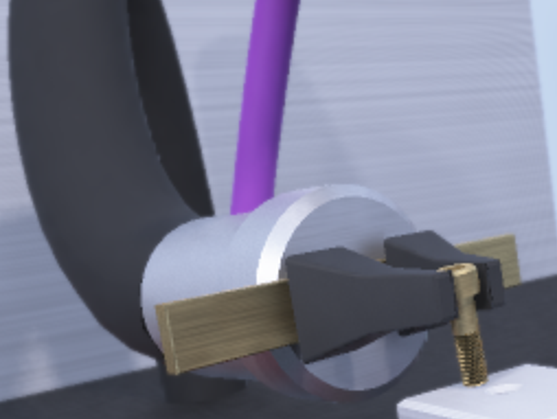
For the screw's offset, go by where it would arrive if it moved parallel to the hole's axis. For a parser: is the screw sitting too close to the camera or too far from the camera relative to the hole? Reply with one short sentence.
It is too far from the camera.
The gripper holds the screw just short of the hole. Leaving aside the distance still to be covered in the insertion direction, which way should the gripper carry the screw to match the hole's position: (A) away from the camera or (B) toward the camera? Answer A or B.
B
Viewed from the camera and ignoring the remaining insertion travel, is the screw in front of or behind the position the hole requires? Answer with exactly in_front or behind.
behind
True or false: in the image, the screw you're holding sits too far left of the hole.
True
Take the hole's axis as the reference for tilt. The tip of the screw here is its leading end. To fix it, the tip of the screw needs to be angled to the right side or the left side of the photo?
It needs to be angled to the left side.
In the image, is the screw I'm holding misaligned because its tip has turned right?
Yes
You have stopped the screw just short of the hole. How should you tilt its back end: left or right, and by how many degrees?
Right, 3°
